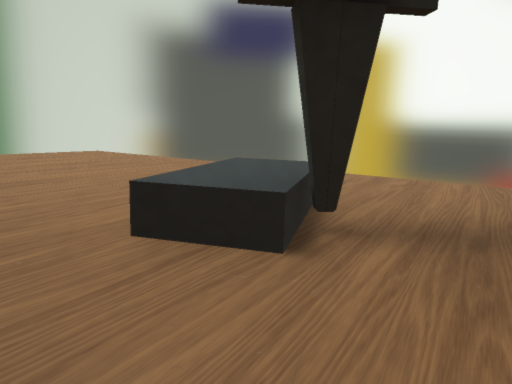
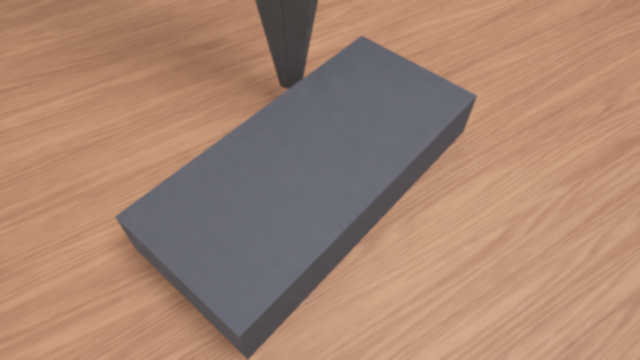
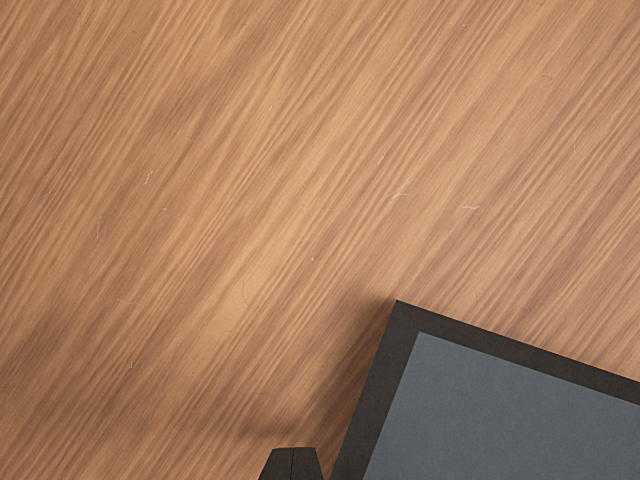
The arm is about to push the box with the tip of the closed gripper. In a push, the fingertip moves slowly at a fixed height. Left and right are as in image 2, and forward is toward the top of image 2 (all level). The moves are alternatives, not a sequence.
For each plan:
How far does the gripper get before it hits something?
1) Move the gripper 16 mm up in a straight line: All the way
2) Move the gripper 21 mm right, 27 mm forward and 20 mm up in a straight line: All the way
